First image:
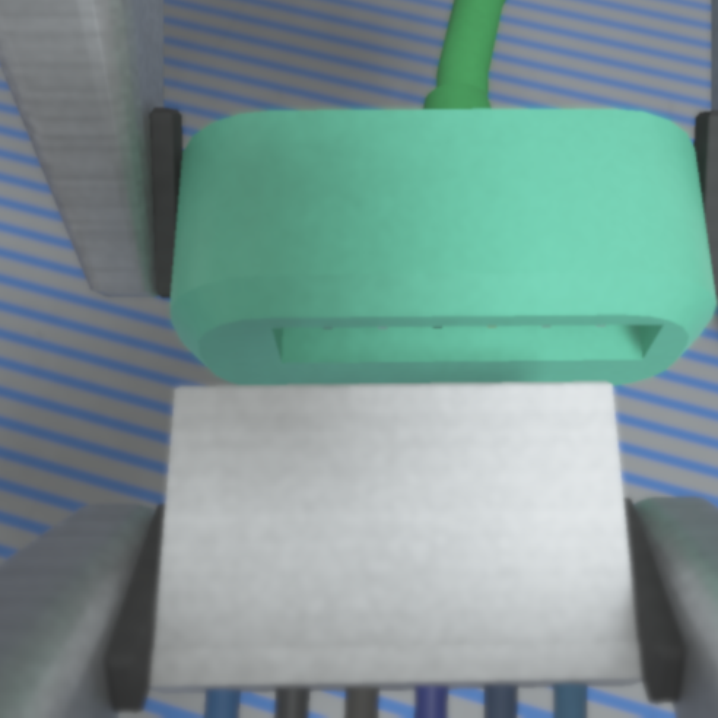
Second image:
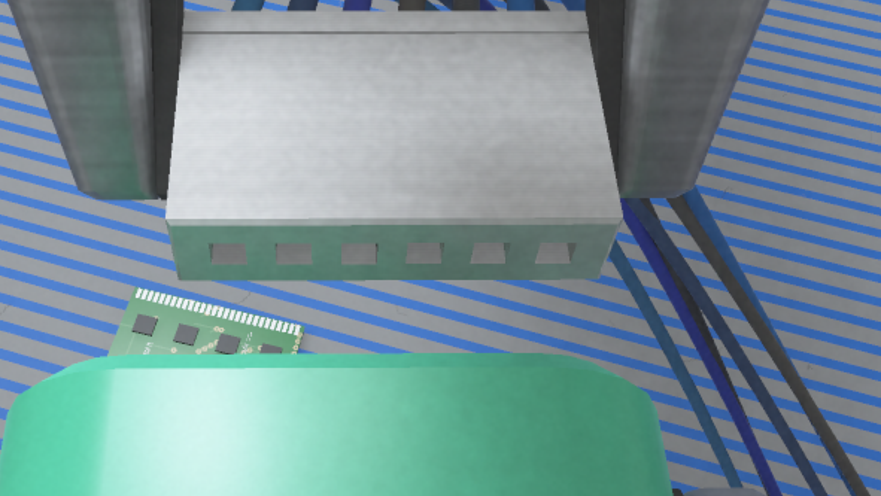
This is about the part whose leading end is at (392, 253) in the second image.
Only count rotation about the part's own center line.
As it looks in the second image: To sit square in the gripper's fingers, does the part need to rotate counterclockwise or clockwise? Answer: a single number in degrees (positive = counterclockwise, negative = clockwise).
0.0
